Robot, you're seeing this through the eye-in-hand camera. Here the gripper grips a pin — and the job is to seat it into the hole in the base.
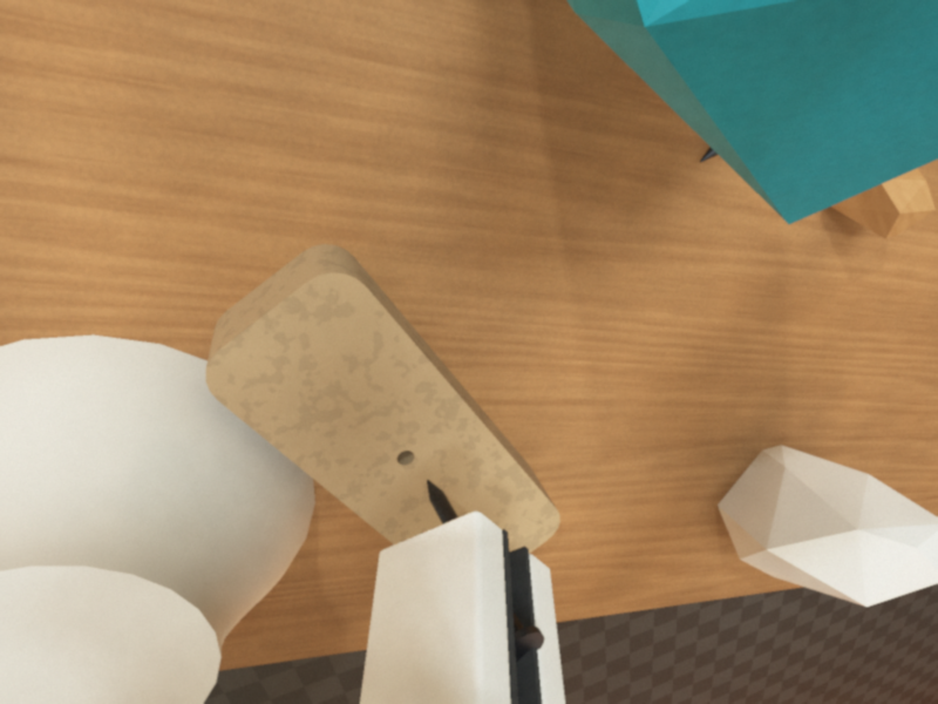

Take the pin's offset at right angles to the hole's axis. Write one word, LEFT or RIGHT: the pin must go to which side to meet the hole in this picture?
LEFT
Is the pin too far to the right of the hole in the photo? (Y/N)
Y
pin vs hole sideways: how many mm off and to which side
2.4 mm, right
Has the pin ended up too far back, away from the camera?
No
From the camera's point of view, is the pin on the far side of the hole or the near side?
The near side
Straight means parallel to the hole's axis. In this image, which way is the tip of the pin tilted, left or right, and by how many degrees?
Left, 7 degrees
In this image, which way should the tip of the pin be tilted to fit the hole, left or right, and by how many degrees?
Right, 7 degrees
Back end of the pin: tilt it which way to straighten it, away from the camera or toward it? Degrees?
Toward the camera, 6°
